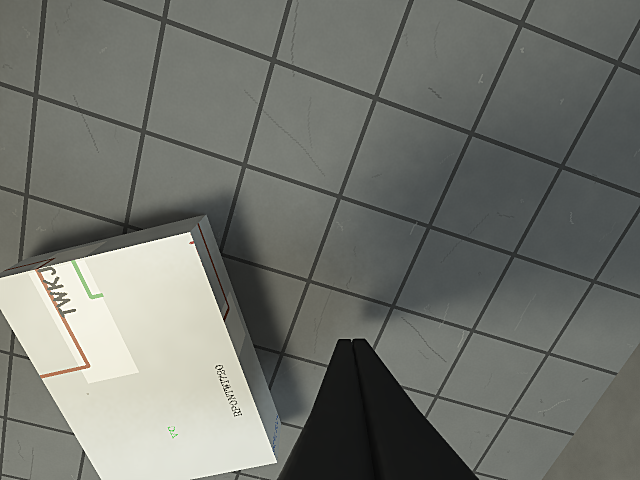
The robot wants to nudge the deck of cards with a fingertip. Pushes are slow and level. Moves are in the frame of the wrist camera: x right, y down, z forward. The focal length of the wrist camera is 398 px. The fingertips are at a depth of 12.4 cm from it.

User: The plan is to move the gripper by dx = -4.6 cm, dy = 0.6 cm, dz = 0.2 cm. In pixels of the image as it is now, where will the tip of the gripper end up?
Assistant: (204, 365)

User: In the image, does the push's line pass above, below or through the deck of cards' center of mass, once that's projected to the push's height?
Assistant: Through it

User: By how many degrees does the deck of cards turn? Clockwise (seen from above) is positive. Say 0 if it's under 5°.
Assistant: 0
